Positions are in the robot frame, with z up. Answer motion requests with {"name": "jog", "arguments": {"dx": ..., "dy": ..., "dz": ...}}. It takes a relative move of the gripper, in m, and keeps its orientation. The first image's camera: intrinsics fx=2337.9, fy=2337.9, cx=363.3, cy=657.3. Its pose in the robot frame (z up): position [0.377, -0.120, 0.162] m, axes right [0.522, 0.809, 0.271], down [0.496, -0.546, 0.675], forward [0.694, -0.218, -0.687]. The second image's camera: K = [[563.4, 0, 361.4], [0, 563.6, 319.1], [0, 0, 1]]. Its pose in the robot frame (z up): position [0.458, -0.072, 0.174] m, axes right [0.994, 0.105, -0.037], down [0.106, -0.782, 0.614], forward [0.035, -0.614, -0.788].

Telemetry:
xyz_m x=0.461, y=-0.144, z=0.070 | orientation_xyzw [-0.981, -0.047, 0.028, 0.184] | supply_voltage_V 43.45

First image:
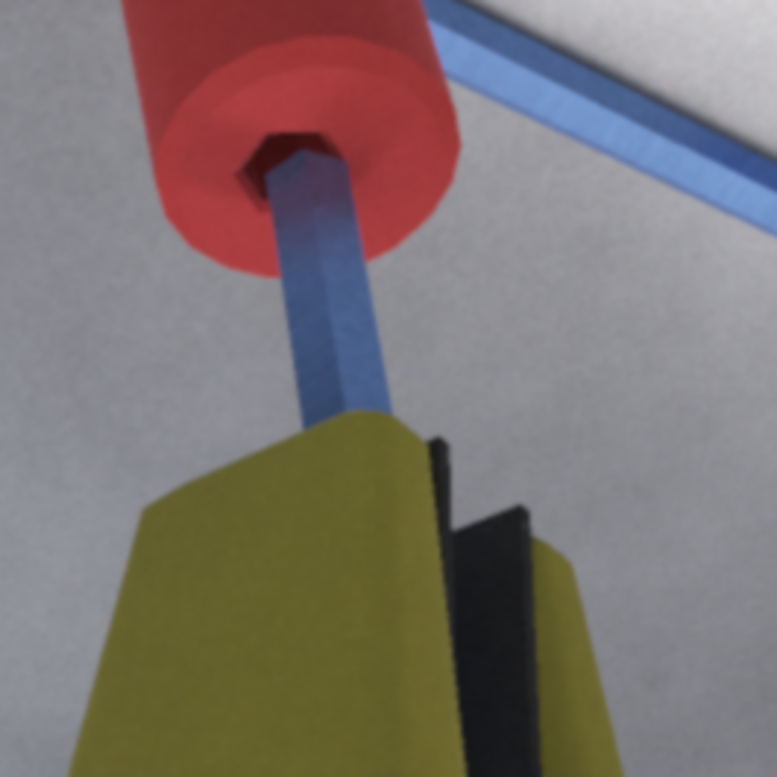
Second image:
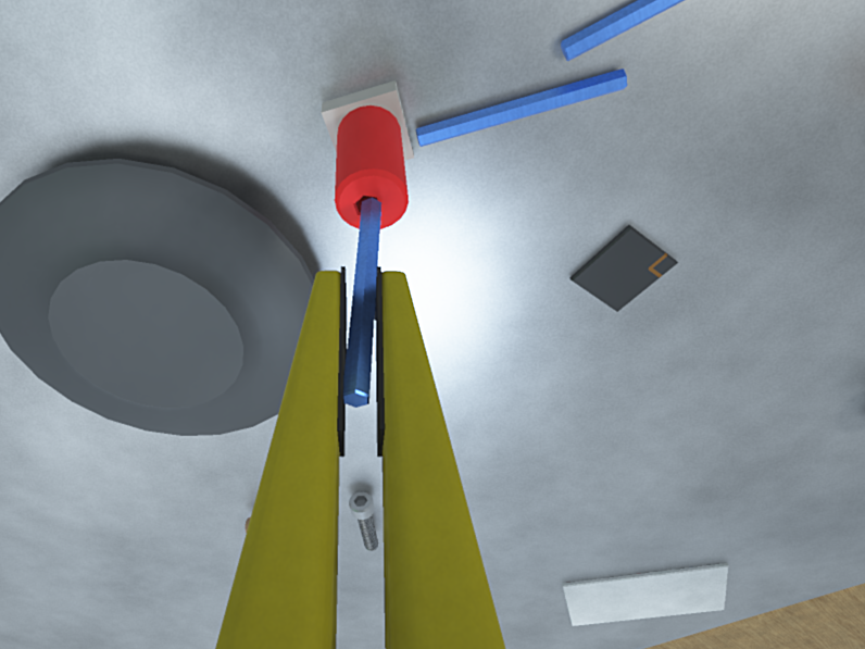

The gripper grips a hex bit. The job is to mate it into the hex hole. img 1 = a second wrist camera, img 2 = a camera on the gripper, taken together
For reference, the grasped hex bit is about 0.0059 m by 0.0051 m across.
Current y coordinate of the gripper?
-0.144 m

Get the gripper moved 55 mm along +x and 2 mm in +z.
{"name": "jog", "arguments": {"dx": 0.055, "dy": 0.000, "dz": 0.002}}

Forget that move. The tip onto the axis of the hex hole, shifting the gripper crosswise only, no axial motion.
{"name": "jog", "arguments": {"dx": -0.001, "dy": 0.000, "dz": 0.000}}
